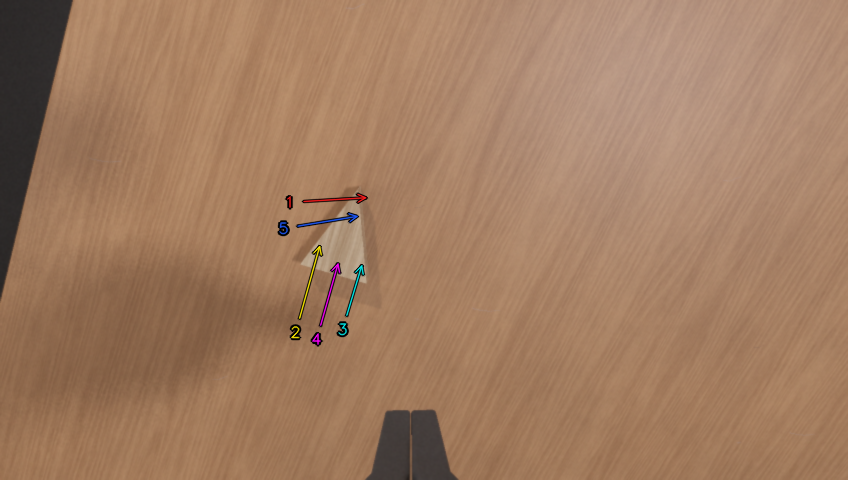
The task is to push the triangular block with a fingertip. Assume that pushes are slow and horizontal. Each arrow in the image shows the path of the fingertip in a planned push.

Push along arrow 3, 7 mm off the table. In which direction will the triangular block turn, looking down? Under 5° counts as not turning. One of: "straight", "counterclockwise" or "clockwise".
counterclockwise
